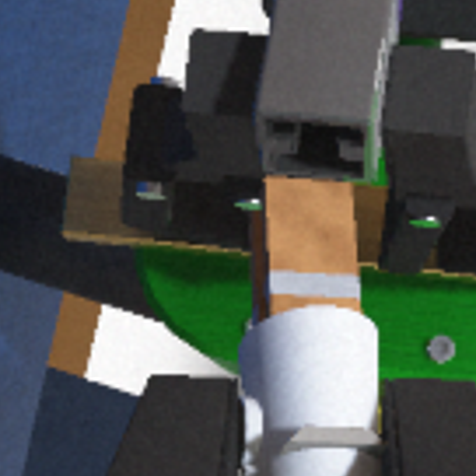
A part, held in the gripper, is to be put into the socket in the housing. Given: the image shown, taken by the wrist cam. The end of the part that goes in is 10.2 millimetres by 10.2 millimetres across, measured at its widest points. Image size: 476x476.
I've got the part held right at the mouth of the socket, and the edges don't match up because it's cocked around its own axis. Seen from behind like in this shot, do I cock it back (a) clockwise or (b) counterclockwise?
b

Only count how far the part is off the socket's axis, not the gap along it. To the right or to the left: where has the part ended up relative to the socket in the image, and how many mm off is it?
To the left, 0.9 mm

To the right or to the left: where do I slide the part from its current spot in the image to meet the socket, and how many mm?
To the right, 0.9 mm

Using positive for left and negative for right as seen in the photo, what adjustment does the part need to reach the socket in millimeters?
-0.9 mm

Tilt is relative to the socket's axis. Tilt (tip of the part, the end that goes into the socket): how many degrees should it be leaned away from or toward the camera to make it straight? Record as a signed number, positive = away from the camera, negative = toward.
-6°

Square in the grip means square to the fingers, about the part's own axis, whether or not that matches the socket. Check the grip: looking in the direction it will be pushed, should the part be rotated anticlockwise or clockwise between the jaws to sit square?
It should be rotated anticlockwise between the jaws.

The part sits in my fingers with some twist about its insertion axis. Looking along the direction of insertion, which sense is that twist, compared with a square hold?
Clockwise

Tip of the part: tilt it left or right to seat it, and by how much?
Right by 11°
